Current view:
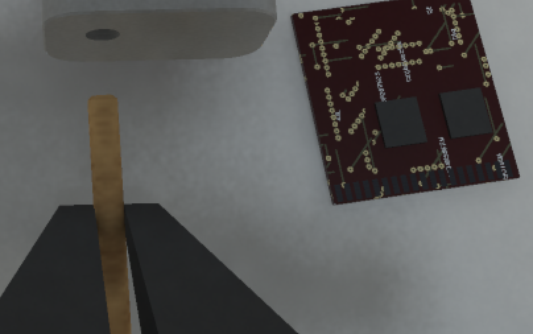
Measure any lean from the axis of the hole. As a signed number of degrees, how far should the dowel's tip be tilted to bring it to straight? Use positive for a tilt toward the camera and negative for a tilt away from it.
-12°

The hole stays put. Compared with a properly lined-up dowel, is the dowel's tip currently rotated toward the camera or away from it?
The tip is rotated 12° toward the camera.

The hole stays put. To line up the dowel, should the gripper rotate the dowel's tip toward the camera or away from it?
Rotate the tip 12° away from the camera.

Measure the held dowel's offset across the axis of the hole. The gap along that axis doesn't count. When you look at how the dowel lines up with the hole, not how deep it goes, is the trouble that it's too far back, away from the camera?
Yes
